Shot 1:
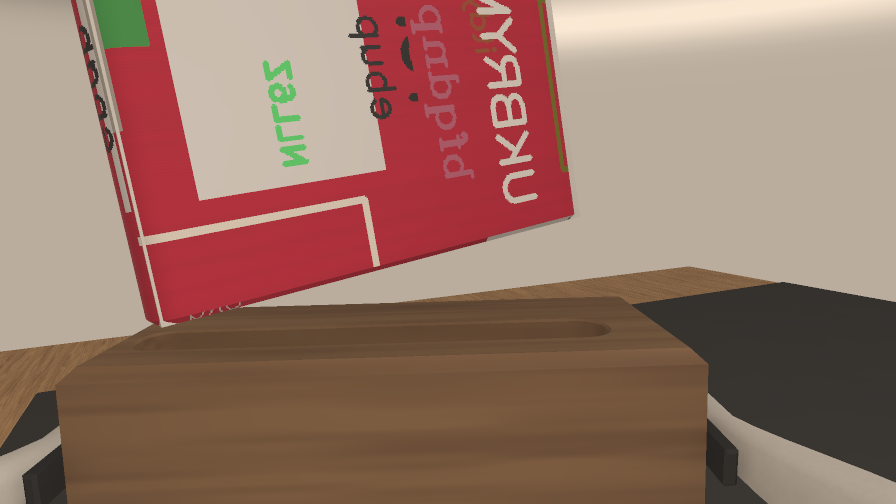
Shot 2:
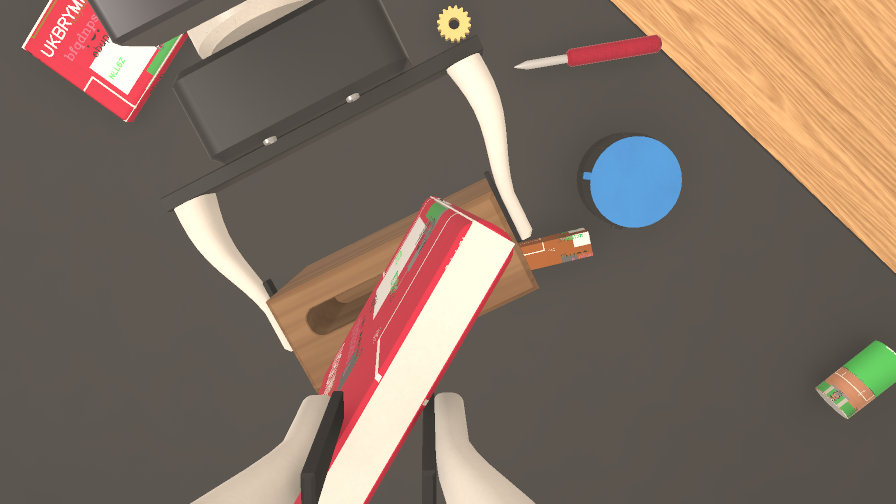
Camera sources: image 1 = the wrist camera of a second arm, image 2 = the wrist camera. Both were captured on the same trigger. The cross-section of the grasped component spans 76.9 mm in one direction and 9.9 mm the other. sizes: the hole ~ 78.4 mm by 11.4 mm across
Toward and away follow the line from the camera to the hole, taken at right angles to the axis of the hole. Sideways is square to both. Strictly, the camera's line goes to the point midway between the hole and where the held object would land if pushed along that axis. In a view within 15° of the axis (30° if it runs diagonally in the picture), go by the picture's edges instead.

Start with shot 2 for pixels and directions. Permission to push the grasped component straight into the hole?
No. Swing the grasped component's back end 5° to the left and 6° further from the camera, pivoting on its leading end. Turn it 33° clockwise, as seen from its back end. Shift the grasped component 3.2 mm to the right and 3.4 mm nearer to the camera. Then slide it straight in.
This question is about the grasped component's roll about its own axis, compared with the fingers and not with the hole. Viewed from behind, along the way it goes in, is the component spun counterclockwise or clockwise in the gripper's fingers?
clockwise
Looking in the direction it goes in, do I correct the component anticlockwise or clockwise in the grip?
anticlockwise
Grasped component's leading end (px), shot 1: (399, 259)
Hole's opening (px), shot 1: (374, 333)
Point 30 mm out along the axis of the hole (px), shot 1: (367, 153)
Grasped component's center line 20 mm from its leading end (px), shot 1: (378, 139)
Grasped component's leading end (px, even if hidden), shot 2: (386, 295)
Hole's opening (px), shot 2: (402, 281)
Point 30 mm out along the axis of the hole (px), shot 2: (393, 304)
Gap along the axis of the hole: 12.4 mm
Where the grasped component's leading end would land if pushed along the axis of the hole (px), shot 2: (391, 286)
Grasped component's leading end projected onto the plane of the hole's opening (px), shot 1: (402, 332)
